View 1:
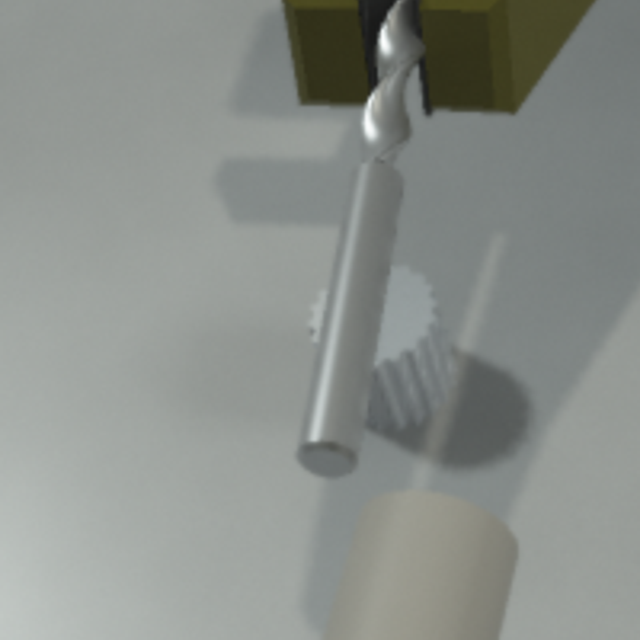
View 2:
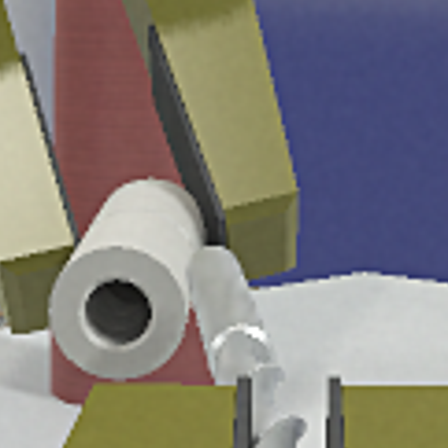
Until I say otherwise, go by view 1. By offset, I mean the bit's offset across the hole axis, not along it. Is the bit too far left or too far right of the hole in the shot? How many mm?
Left, 7.3 mm
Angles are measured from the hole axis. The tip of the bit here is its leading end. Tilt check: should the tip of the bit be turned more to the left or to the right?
left
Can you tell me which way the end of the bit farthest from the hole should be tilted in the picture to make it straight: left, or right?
Right
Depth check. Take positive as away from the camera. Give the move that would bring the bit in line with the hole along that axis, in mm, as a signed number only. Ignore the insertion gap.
+1.3
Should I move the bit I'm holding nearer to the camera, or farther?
I should move it farther.
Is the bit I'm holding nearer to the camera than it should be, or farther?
It's nearer than it should be.
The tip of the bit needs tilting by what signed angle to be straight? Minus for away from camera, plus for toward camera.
-2°
